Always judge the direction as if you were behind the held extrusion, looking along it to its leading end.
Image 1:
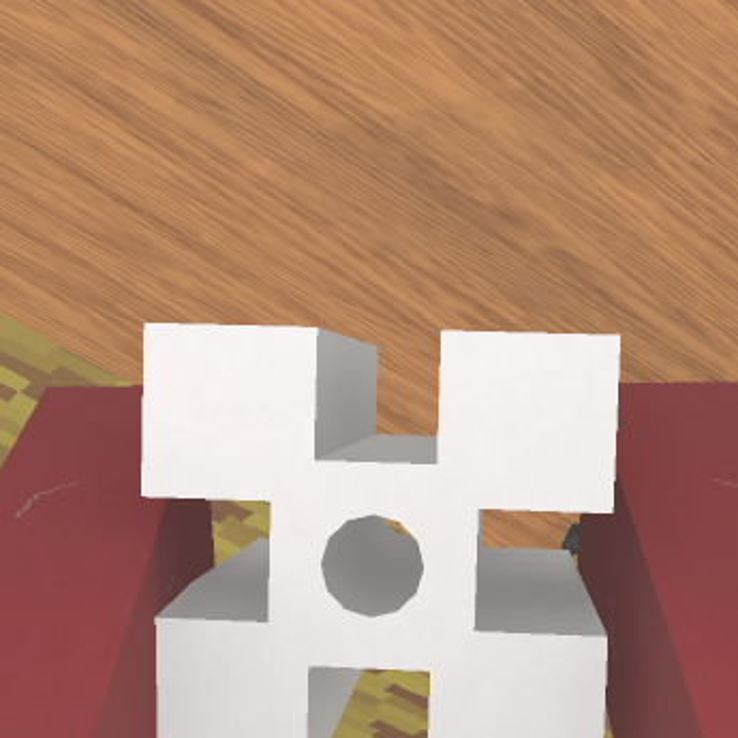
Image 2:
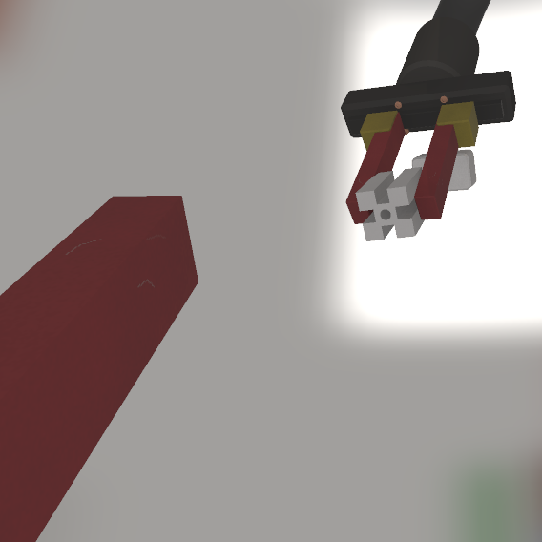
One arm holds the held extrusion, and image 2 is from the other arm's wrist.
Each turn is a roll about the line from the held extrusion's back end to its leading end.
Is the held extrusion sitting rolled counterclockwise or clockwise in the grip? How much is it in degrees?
2.0 degrees clockwise
